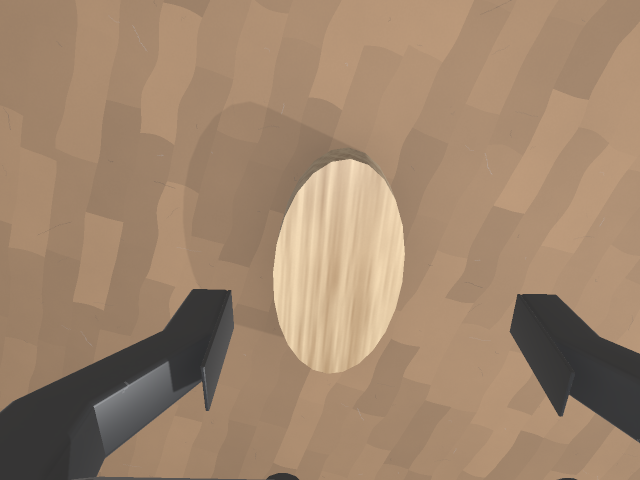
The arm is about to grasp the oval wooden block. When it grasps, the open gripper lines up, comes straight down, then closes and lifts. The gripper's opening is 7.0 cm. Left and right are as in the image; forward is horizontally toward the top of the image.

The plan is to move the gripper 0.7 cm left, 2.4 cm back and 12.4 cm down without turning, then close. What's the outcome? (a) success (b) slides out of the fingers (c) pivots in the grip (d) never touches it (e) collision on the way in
a

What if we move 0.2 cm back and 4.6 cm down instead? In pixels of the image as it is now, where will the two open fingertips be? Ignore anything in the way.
(257, 239) and (465, 242)

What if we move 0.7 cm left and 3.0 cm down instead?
(226, 255) and (455, 258)

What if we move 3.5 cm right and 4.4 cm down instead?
(362, 237) and (574, 240)

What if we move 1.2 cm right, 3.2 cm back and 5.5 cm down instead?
(296, 301) and (480, 304)

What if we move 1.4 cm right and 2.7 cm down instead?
(295, 260) and (528, 263)

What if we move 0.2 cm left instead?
(226, 308) and (507, 313)

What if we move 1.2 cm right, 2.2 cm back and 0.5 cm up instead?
(280, 390) and (550, 395)
